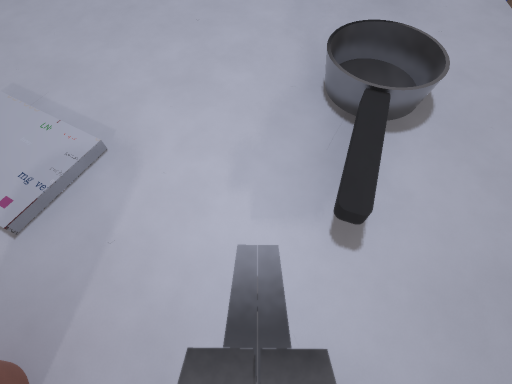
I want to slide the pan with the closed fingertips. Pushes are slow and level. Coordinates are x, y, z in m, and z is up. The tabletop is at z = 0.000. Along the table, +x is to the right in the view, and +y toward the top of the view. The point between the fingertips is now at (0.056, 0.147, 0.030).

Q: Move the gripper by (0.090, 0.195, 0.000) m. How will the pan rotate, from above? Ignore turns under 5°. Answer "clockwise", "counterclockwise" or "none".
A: clockwise

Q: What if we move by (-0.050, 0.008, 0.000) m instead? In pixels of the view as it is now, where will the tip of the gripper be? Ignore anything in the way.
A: (178, 242)
